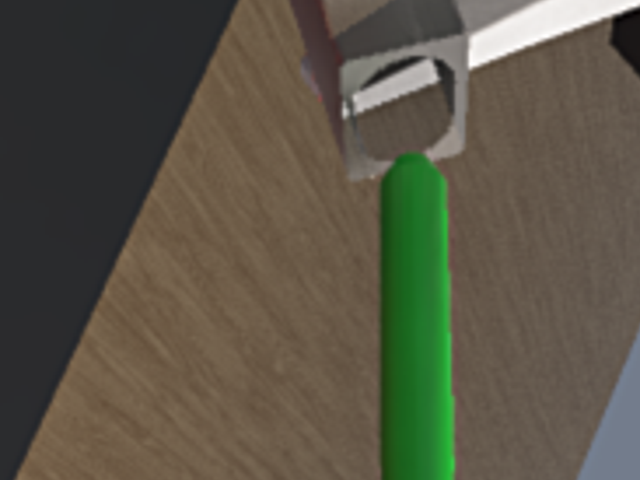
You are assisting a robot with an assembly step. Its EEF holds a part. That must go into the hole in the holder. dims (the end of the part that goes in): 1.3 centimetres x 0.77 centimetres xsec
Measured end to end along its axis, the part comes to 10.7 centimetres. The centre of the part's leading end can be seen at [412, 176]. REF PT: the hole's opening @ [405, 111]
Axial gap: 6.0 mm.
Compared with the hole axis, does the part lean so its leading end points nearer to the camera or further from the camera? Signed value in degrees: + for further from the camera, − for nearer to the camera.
+8
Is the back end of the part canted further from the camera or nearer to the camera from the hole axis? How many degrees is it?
Nearer, 8°
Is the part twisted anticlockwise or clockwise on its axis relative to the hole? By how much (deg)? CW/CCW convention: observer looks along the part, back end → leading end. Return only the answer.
0°
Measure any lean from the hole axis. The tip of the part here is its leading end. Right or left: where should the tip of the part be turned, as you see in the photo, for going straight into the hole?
left
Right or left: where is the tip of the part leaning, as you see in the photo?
right
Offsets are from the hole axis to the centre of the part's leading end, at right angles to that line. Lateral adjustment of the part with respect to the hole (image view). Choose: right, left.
Right
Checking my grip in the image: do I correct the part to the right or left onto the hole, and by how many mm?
Right, 1.8 mm
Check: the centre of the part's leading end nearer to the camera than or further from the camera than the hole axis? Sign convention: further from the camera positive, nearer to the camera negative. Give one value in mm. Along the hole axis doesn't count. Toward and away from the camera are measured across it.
+3.6
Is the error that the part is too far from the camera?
Yes
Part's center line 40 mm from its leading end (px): [417, 473]
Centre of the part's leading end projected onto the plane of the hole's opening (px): [398, 135]
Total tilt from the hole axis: 16°
